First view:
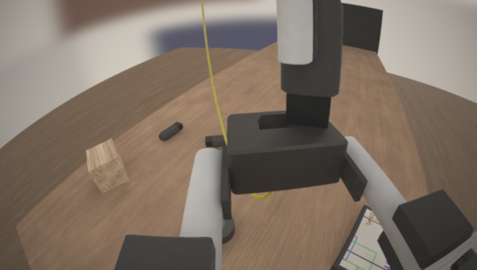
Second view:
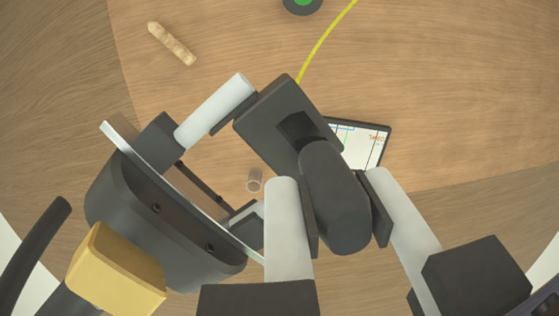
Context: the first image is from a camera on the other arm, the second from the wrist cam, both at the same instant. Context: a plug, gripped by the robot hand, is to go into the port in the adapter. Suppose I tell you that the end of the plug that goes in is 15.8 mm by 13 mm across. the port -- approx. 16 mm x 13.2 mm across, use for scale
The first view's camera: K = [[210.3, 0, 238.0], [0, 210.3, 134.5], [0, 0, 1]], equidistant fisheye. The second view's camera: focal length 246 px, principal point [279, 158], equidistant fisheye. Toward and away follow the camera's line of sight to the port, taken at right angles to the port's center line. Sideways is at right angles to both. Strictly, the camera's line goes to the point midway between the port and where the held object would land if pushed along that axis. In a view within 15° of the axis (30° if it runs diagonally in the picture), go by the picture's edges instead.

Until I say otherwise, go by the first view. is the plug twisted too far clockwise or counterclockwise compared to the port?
clockwise

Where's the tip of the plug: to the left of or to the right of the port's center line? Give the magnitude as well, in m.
0.0117 m right

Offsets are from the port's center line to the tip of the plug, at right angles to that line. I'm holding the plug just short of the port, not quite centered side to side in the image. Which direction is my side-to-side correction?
Leftward.

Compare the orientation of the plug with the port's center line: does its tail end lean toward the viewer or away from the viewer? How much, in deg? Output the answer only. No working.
1 deg toward
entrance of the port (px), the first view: [278, 120]
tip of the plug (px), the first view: [307, 119]
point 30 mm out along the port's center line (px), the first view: [277, 41]
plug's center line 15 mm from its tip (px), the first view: [310, 82]
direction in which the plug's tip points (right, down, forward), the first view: [0.07, 0.88, 0.48]
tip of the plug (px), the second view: [313, 152]
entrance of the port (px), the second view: [299, 130]
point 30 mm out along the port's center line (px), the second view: [316, 165]
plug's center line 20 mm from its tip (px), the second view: [324, 176]
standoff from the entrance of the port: 0.0003 m
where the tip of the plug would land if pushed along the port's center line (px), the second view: [313, 152]
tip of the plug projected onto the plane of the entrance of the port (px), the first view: [307, 119]
